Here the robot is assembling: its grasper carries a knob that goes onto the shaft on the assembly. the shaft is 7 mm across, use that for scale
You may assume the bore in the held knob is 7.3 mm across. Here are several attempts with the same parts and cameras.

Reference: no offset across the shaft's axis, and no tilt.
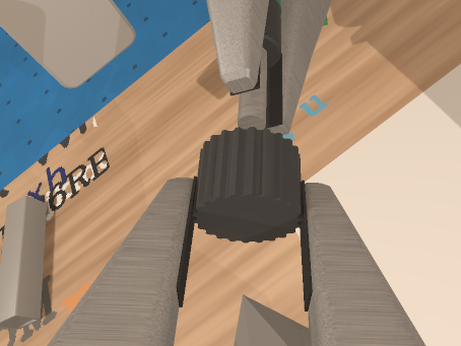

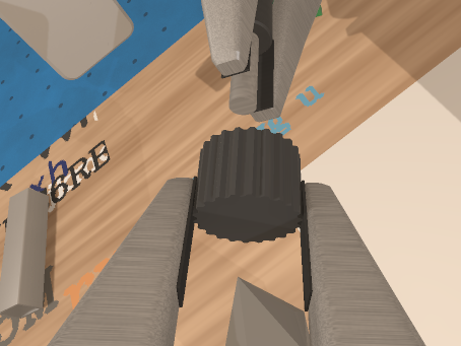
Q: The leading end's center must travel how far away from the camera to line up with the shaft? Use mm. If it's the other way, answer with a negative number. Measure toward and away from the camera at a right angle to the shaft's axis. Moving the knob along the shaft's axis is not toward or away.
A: 0.0
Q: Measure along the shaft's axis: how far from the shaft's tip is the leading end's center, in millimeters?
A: 14.7 mm

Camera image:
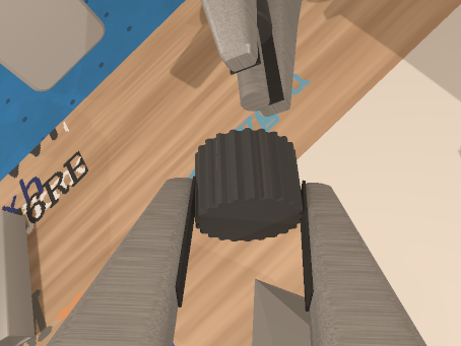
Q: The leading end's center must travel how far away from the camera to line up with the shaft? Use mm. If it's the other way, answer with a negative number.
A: -5.2
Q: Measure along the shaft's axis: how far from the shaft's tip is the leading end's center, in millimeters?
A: 11.1 mm

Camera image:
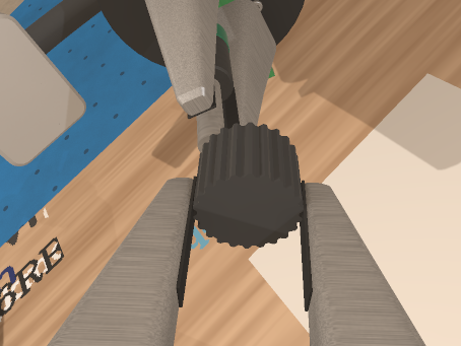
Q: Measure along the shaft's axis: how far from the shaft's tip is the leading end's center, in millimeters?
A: 6.4 mm

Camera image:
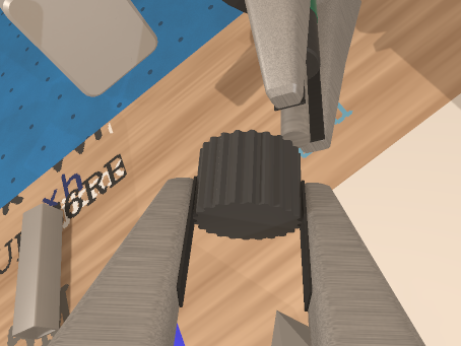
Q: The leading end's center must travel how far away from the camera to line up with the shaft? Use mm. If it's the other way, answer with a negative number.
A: 0.8
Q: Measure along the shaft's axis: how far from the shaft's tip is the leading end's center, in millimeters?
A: 4.9 mm

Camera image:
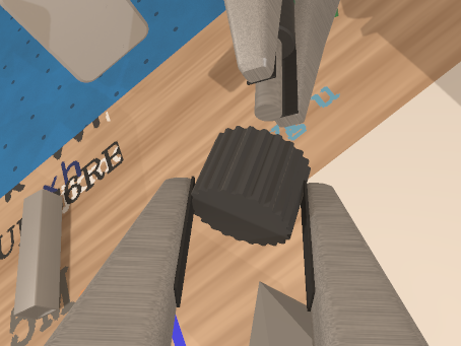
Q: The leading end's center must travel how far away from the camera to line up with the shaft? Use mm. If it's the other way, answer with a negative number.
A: 0.4
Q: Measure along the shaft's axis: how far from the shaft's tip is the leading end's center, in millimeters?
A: 13.4 mm
